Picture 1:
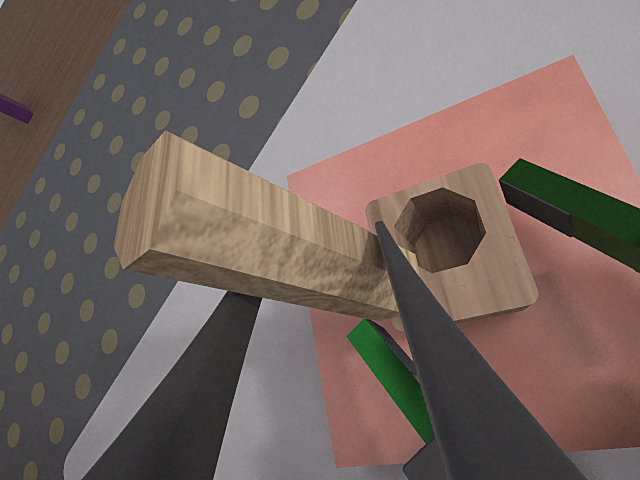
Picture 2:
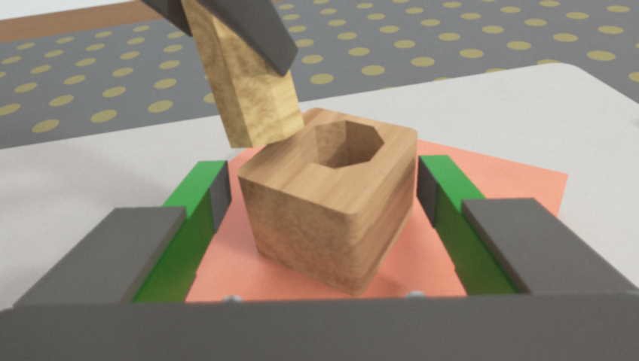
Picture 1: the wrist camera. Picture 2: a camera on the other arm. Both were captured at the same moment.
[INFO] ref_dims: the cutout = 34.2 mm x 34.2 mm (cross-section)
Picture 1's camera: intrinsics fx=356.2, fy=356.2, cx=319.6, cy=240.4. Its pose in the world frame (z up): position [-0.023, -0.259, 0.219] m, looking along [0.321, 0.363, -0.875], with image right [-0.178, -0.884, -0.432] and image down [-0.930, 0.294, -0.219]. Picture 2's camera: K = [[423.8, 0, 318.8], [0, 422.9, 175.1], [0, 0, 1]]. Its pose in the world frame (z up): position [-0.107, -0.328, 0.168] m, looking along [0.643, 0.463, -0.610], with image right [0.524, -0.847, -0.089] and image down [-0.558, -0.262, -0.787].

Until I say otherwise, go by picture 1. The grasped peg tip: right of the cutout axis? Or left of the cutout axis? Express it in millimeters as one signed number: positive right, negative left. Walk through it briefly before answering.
Tip at (385, 281), cutout at (437, 229)
Gap along the axis ≈ 7.5 mm
Pushed straight in, it lands at (390, 283)
Its miss has a component of 50.1 px left
Scale that way ≈ 2.42 px/mm
Offset = 50.1 / 2.42 = 20.7 mm
Answer: -20.7
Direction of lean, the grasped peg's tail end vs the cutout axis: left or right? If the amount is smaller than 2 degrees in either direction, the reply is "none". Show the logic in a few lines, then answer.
Tip at (385, 281)
50 mm back along its center line: (297, 250)
If it were straight, that would be at (338, 259)
The difference has a component of 45.0 px left
At about 3.03 px/mm, that's 45.0 / 3.03 = 14.9 mm
Its tail end leans asin(14.9 / 50) = 17° that way, so its tip points right
Answer: Left
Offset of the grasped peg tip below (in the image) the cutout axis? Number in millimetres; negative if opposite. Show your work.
Tip at (385, 281), cutout at (437, 229)
Gap along the axis ≈ 7.5 mm
Pushed straight in, it lands at (390, 283)
Its miss has a component of 49.5 px down in the image
Scale that way ≈ 2.34 px/mm
Offset = 49.5 / 2.34 = 21.2 mm
Answer: 21.2
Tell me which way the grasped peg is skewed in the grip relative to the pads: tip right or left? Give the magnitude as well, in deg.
Right, 29 degrees
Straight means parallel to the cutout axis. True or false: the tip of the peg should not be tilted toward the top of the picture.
False
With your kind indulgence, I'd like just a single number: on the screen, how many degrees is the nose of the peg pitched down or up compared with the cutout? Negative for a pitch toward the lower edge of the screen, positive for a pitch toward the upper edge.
-5°
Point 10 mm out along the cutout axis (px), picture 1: (433, 223)
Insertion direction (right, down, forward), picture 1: [0.43, 0.22, 0.87]
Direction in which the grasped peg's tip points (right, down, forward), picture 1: [0.68, 0.27, 0.68]
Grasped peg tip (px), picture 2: (267, 134)
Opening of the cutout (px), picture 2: (340, 142)
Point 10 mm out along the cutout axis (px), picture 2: (338, 121)
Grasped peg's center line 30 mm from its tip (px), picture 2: (245, 61)
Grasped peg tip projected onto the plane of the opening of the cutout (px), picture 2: (270, 149)
